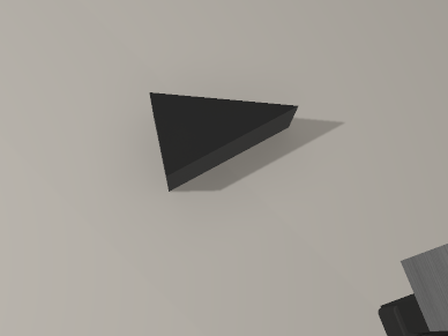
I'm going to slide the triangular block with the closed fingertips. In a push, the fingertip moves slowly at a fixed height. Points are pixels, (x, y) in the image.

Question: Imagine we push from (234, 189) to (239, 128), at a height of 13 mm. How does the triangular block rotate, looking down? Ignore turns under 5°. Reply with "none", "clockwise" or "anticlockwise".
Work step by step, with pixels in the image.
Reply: In the image, it goes mostly up.
The center of mass is at (204, 134).
The push's line passes right of the center of mass.
Pushing up, right of the center of mass, turns it counterclockwise.
Answer: anticlockwise
